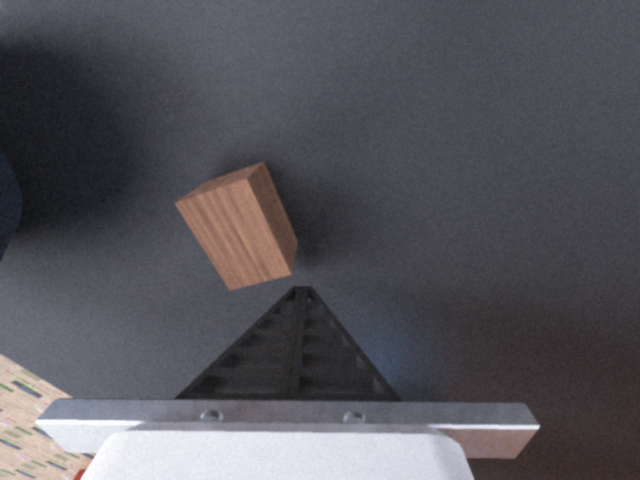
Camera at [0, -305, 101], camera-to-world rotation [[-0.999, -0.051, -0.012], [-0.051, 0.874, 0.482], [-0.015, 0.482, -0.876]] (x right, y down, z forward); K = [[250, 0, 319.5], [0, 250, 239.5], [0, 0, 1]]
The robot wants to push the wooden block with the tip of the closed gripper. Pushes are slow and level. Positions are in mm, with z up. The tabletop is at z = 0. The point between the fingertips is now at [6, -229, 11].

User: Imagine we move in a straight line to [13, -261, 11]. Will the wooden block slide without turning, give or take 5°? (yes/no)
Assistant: no
